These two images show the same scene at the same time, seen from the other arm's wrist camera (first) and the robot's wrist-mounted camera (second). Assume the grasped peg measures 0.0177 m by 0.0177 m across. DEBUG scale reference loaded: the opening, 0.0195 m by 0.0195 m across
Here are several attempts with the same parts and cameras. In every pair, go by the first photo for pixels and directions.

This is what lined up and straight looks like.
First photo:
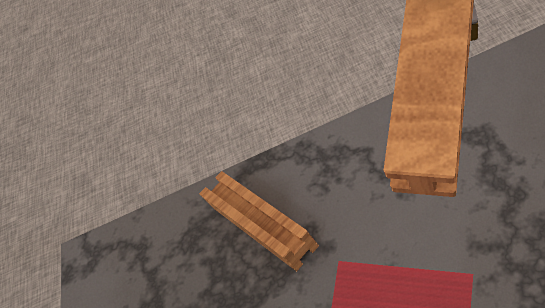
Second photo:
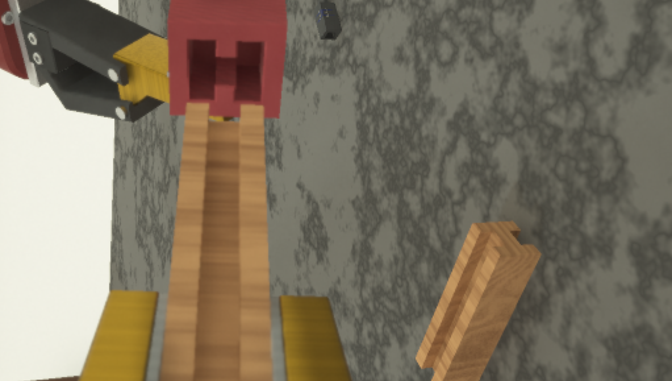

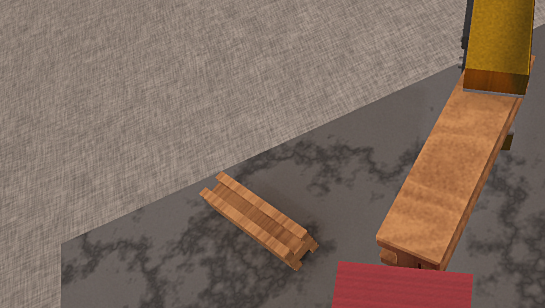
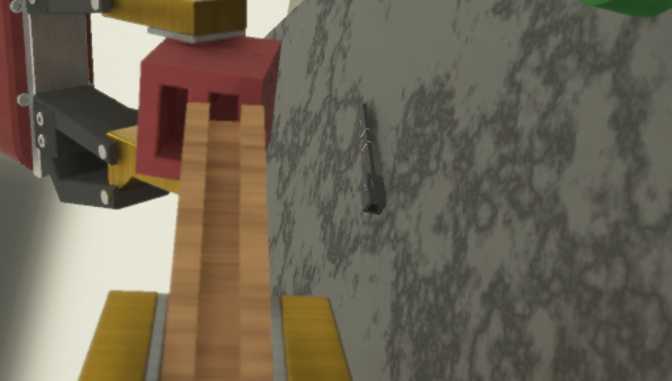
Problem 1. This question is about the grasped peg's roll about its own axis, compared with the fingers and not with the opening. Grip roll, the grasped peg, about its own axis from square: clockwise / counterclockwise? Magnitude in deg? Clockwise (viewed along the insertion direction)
Clockwise, 1 deg
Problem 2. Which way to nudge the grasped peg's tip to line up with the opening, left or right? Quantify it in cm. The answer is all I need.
Right, 0.1 cm
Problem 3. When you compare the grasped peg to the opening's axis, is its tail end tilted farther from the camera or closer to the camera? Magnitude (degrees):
Farther, 10 deg

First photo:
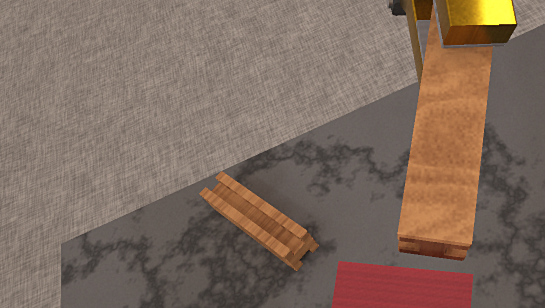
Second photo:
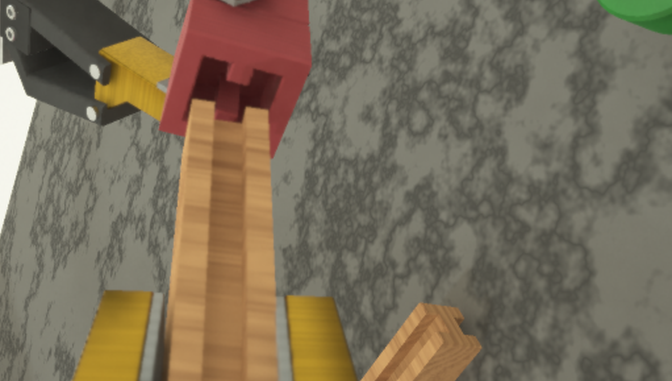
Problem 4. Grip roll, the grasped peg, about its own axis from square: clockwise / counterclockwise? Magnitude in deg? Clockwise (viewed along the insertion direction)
Clockwise, 8 deg
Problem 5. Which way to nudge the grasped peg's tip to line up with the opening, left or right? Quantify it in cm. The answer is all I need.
Left, 0.5 cm
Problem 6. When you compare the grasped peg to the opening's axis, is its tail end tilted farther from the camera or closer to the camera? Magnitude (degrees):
Farther, 3 deg

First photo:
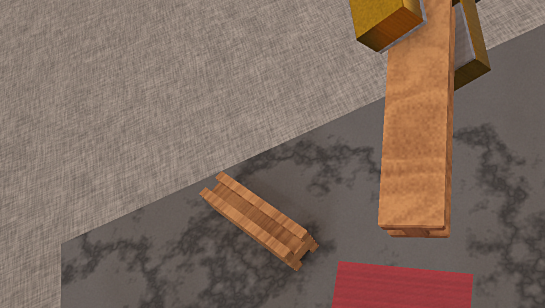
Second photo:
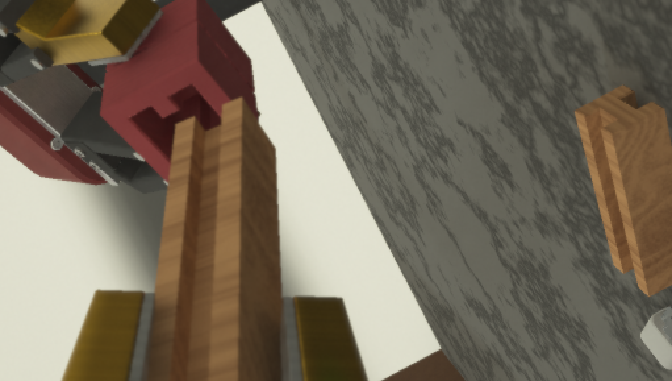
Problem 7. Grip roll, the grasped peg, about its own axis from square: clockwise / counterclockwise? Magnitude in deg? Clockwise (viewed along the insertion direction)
Counterclockwise, 30 deg
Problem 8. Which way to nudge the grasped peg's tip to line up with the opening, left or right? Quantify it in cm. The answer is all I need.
0.0 cm
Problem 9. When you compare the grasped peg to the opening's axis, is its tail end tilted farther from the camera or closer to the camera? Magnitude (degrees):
Closer, 2 deg
